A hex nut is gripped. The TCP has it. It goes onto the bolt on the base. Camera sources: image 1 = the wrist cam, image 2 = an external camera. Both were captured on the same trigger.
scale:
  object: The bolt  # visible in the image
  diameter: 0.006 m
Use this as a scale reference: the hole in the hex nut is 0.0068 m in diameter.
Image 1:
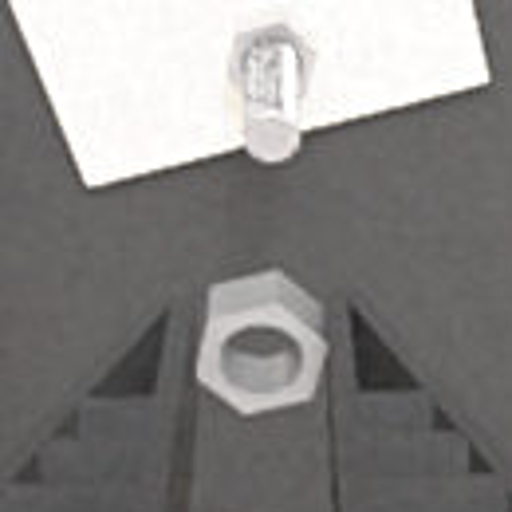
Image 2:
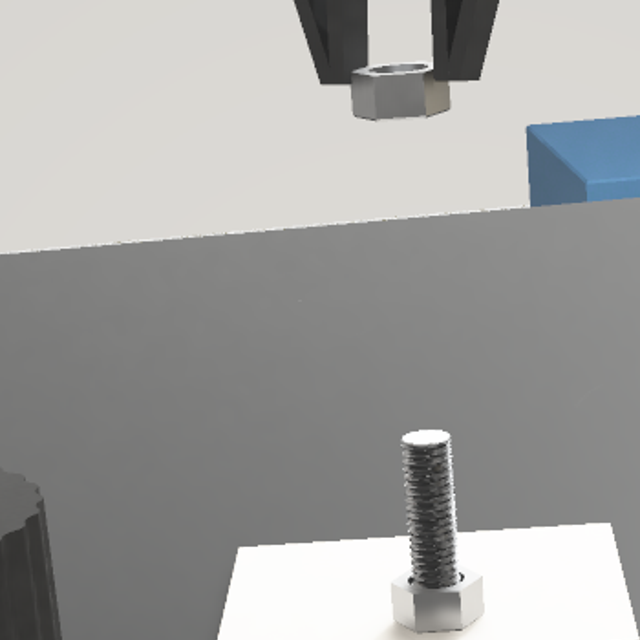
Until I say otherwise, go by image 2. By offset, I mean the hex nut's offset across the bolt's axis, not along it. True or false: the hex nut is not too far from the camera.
False
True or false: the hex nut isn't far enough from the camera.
False
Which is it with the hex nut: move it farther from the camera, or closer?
Move it closer to the camera, 2 mm.
